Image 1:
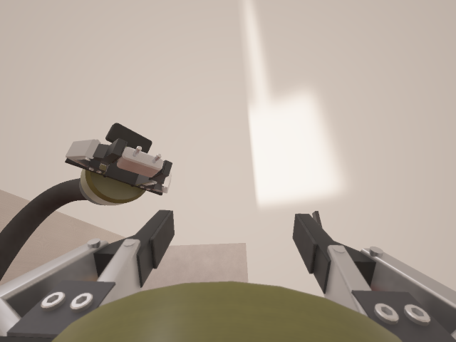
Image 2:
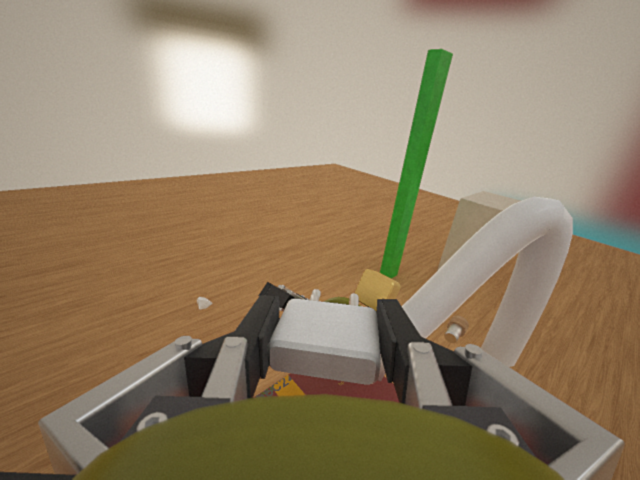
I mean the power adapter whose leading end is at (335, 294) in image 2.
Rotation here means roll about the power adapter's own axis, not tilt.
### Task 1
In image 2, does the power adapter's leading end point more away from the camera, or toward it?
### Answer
Away

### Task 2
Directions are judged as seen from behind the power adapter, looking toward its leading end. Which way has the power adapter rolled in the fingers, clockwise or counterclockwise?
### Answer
Clockwise

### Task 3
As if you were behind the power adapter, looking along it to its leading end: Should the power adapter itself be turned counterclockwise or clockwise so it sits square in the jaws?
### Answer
Counterclockwise
